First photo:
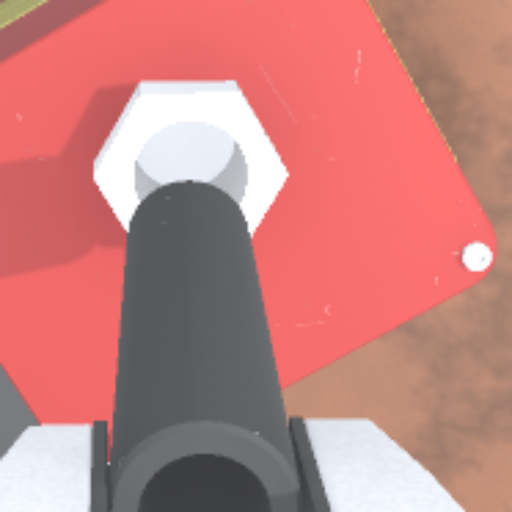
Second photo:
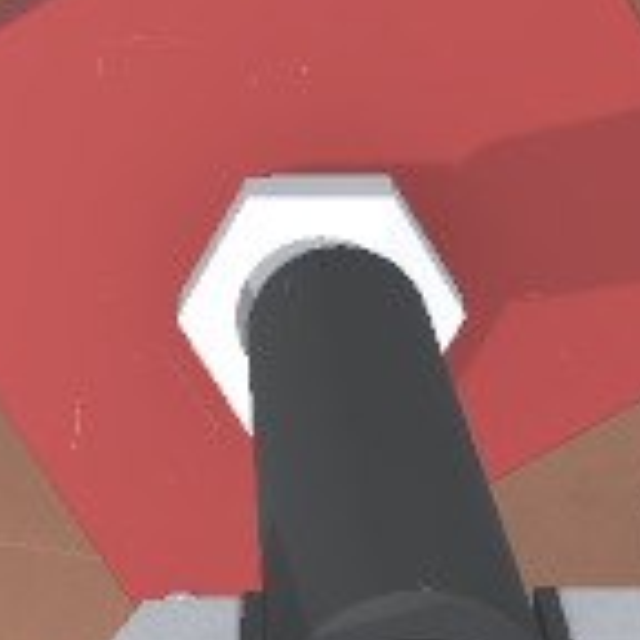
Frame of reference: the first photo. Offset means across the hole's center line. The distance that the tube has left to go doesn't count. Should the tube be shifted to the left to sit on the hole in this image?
No

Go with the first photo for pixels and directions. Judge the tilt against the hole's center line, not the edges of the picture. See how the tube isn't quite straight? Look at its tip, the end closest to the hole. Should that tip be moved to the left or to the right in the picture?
Left

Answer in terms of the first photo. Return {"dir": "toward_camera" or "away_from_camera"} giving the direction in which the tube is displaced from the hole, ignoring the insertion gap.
{"dir": "away_from_camera"}

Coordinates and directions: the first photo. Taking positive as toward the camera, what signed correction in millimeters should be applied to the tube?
+4.8 mm

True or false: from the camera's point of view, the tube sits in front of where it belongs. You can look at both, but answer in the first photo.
False
